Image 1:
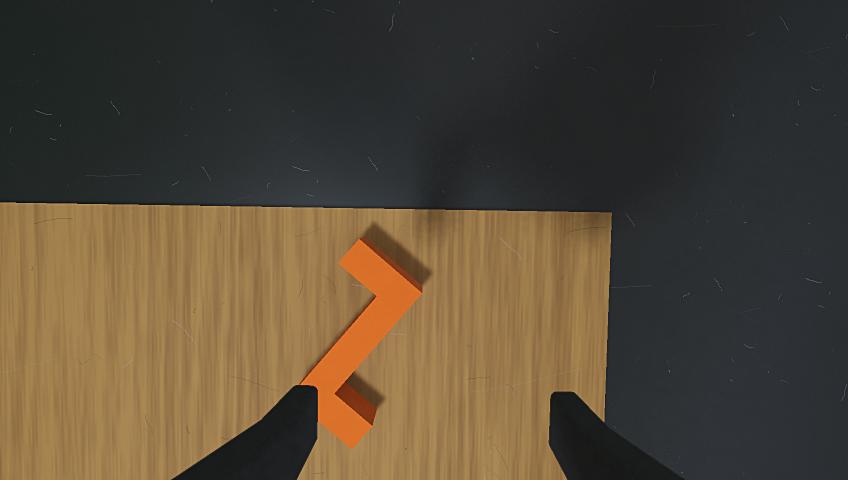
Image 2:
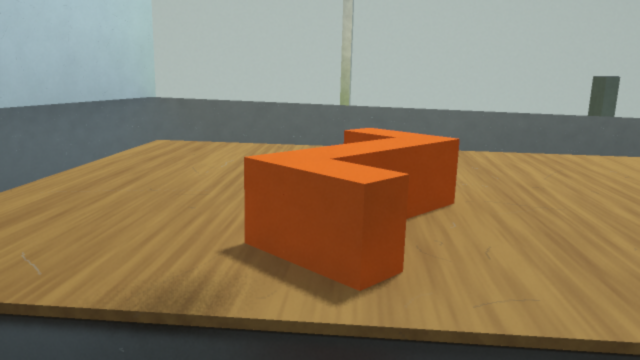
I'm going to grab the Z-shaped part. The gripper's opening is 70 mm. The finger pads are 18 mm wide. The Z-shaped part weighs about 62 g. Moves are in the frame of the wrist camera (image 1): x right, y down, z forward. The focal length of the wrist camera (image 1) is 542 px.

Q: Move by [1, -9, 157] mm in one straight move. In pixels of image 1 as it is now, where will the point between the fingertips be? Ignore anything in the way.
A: [431, 315]

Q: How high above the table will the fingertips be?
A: 3 mm

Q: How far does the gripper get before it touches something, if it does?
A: About 135 mm

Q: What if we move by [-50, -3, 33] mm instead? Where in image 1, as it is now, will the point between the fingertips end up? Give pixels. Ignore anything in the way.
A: [295, 378]

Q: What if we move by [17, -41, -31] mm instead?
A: [506, 290]
